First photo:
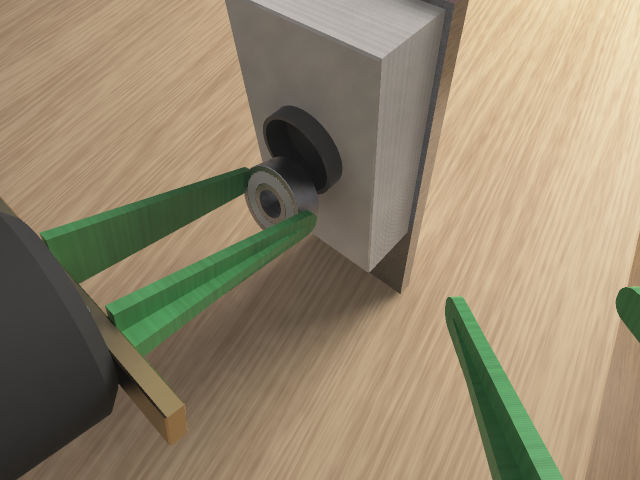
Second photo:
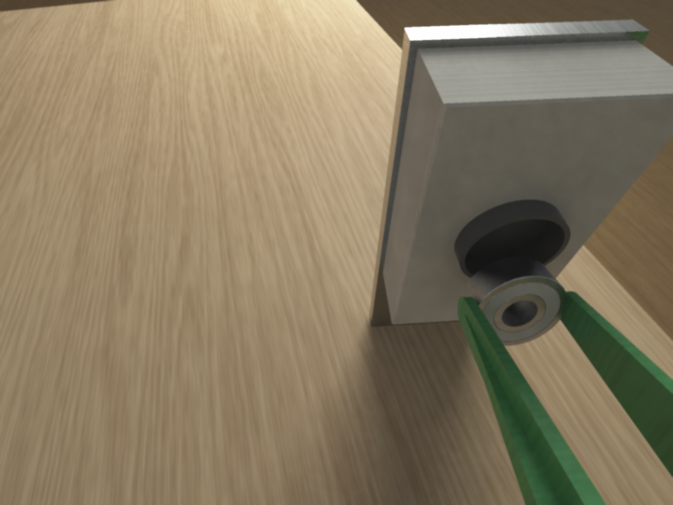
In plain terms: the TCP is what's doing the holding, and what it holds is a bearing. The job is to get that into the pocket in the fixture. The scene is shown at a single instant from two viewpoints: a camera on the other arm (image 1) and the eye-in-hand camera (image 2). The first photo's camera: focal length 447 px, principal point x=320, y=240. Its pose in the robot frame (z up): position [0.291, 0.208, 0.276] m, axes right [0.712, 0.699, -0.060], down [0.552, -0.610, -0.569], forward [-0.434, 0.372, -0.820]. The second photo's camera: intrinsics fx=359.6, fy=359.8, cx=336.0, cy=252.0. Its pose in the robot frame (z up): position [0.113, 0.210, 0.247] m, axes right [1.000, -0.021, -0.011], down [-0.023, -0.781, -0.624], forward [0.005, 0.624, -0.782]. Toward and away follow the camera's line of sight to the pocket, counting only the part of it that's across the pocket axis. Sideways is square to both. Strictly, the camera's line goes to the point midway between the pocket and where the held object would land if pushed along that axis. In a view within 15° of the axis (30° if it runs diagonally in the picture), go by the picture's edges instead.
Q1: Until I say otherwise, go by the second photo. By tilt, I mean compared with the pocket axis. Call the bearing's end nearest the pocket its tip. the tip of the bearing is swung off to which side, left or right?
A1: left
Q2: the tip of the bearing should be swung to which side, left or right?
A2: right
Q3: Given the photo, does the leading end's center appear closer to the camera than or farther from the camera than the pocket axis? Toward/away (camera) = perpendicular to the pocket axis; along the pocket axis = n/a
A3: Farther
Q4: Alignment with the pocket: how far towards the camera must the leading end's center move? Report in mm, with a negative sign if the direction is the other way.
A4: 15
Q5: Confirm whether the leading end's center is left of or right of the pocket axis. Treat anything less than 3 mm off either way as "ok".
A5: Left
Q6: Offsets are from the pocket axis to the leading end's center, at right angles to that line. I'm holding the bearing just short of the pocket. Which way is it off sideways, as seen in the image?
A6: Left.
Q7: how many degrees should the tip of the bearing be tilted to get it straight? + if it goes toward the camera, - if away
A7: +16°
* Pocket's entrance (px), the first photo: x=295, y=156
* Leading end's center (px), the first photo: x=289, y=194
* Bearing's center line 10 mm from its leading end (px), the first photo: x=273, y=202
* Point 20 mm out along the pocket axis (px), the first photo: x=262, y=183
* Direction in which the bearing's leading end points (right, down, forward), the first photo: [0.66, -0.42, 0.62]
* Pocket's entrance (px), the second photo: x=513, y=252
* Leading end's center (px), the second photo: x=505, y=292
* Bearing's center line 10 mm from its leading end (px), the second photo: x=516, y=309
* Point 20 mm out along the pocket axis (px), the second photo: x=534, y=297
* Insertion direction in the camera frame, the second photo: [-0.06, -0.78, 0.62]
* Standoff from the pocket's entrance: 7 mm
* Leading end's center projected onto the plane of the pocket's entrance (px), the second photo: x=499, y=278
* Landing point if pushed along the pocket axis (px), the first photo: x=300, y=184
